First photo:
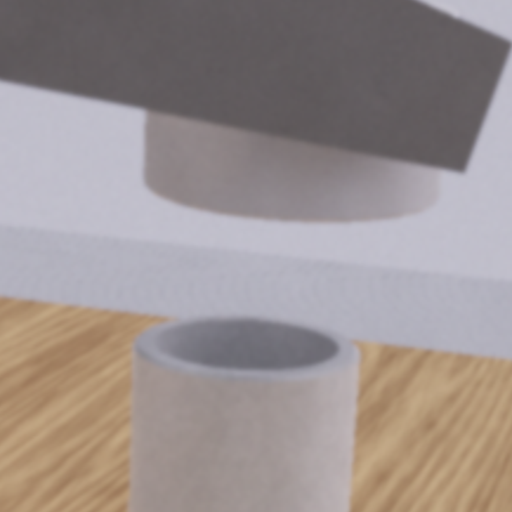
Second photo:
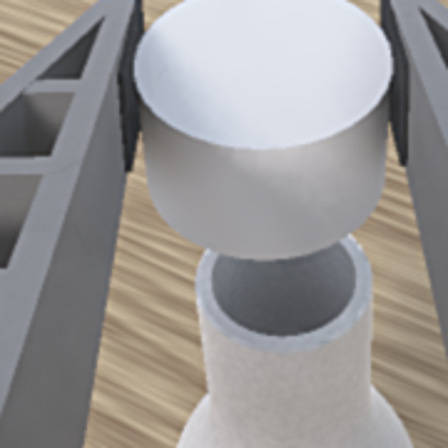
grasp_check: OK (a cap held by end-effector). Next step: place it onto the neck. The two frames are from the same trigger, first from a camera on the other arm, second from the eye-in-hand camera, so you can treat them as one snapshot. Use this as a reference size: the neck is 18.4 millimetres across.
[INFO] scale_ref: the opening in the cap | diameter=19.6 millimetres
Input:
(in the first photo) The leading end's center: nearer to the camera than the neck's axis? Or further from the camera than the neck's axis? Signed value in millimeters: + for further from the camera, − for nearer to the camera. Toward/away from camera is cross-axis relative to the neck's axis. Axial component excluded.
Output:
2

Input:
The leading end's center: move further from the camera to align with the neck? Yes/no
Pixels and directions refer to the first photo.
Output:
no

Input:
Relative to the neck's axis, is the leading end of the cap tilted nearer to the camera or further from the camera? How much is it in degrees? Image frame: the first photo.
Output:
1 deg further

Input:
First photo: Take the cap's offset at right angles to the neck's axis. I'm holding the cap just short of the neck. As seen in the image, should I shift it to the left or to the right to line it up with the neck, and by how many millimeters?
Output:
To the left, 3 mm

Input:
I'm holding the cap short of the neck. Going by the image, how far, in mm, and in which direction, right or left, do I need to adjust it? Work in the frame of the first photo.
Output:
3 mm, left
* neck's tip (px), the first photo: (246, 343)
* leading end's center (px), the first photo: (290, 189)
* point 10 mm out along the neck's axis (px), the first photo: (252, 221)
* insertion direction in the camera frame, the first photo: [-0.04, 0.94, 0.34]
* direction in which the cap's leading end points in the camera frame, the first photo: [-0.04, 0.93, 0.36]
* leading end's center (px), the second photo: (265, 170)
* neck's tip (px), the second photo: (283, 276)
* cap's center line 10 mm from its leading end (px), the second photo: (263, 94)
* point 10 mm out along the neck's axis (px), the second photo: (279, 210)
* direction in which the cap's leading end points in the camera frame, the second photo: [0.04, 0.77, 0.63]
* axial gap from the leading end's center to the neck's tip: 12 mm
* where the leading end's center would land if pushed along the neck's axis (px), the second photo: (271, 252)
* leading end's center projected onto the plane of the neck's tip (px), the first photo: (282, 338)

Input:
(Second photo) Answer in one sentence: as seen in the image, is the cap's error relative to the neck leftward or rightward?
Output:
Its error is leftward.

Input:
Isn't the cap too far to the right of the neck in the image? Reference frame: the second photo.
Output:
No
